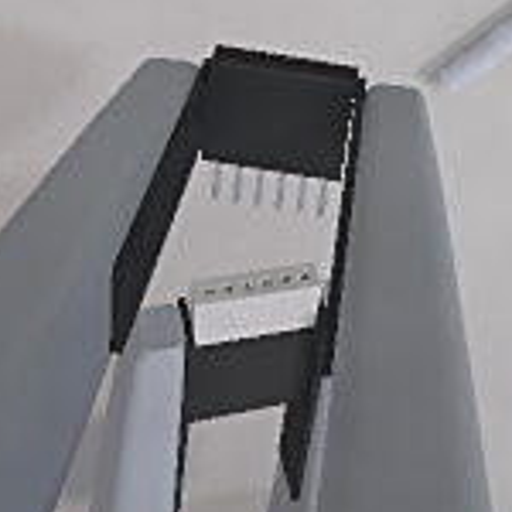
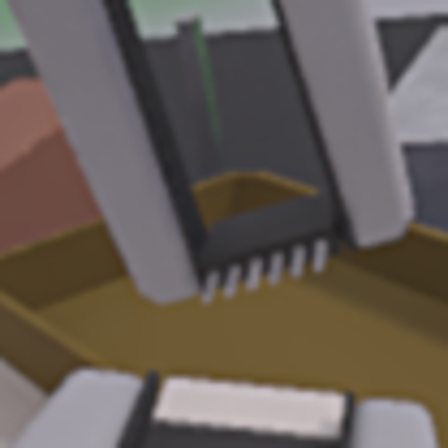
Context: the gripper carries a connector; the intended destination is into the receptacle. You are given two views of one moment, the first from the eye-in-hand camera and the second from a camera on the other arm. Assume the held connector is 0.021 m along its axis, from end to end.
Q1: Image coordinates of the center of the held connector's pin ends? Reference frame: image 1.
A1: (267, 206)

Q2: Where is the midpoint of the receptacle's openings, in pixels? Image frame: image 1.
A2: (257, 283)

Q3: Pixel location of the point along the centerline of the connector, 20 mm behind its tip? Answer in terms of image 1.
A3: (285, 68)

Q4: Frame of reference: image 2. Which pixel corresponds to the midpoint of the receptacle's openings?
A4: (254, 406)

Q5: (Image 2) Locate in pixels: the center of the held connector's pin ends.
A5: (262, 282)

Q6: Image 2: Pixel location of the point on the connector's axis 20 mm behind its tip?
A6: (279, 218)

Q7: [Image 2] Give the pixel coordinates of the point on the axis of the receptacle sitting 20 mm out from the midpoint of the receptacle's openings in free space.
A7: (276, 318)

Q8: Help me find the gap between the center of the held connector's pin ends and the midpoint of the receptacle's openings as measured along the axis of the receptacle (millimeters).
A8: 18.2 mm

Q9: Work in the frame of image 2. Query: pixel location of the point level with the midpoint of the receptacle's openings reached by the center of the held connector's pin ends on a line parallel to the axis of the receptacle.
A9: (239, 359)

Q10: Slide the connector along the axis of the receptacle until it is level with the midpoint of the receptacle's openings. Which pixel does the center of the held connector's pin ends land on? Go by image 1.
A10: (252, 313)

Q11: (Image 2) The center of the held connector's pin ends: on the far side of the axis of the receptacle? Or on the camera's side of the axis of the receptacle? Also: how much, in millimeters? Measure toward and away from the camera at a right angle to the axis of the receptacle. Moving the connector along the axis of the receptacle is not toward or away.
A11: camera's side, 4.5 mm

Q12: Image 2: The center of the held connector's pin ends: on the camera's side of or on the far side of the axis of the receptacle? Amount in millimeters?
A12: camera's side, 4.5 mm

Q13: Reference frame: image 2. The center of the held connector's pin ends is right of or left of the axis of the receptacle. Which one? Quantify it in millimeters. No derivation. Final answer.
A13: left, 2.5 mm

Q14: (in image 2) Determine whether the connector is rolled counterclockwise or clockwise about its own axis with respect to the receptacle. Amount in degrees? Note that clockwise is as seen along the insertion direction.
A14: clockwise, 23.4°

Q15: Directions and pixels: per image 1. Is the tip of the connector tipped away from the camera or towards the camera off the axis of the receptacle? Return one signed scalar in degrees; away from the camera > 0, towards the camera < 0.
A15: -0.3
